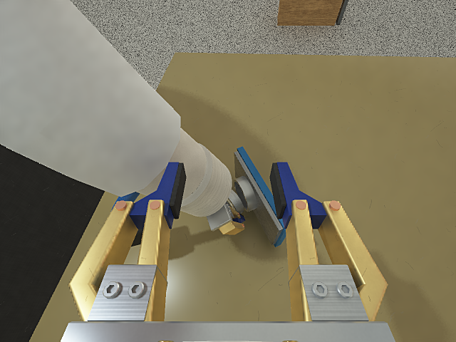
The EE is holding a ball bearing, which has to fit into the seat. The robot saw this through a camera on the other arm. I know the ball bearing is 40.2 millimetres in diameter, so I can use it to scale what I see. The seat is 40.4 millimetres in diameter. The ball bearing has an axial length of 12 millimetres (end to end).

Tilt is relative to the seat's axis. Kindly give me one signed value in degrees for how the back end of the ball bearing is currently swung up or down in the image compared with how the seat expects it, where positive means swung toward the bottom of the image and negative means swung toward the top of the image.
+12°
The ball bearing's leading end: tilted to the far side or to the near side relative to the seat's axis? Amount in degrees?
12° to the far side
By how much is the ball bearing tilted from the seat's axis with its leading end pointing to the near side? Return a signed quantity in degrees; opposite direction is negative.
-12
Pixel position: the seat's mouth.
[240, 195]
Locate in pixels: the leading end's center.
[234, 200]
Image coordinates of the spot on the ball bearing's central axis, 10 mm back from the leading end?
[229, 204]
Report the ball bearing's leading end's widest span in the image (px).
29
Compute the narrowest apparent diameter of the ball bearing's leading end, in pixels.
10
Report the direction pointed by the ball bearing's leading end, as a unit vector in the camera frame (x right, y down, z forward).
[0.78, -0.49, 0.39]
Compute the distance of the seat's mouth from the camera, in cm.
29.1 cm
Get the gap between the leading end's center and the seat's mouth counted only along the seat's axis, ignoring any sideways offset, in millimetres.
9.2
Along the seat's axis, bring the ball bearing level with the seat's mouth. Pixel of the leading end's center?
[240, 197]
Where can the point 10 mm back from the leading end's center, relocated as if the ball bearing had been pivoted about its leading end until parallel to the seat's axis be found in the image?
[228, 202]
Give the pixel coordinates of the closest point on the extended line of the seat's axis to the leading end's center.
[234, 198]
